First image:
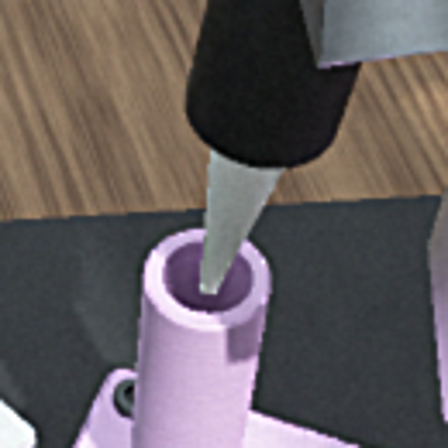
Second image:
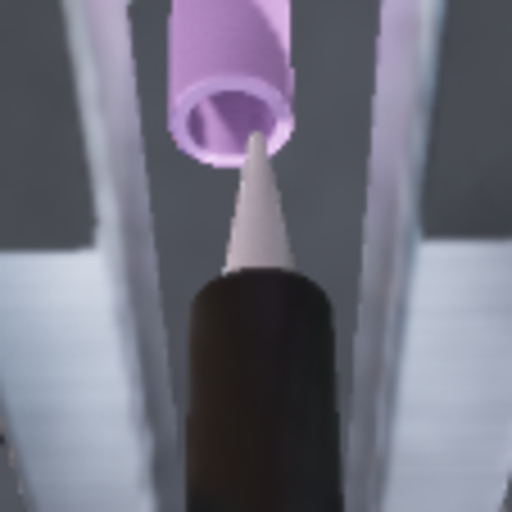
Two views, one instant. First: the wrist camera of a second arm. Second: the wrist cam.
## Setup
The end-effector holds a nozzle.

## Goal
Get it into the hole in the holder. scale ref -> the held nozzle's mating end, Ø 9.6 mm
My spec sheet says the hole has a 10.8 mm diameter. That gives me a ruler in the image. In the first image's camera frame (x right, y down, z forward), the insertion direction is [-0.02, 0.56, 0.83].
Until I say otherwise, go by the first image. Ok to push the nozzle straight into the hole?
Not yet. Tilt the nozzle's rear end 6° left, pivoting on its tip. Shift the nozzle 3.1 mm to the far side. Then push it straight in.
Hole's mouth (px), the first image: [207, 276]
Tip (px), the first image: [208, 288]
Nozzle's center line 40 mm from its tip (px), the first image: [282, 41]
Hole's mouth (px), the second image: [231, 124]
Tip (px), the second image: [256, 138]
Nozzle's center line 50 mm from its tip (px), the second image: [263, 459]
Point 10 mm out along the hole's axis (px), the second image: [231, 187]
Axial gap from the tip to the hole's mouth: 1.9 mm
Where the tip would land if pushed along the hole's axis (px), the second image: [256, 126]
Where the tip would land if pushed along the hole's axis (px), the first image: [207, 297]

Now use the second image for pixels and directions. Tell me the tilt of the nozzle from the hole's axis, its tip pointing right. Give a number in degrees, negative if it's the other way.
0
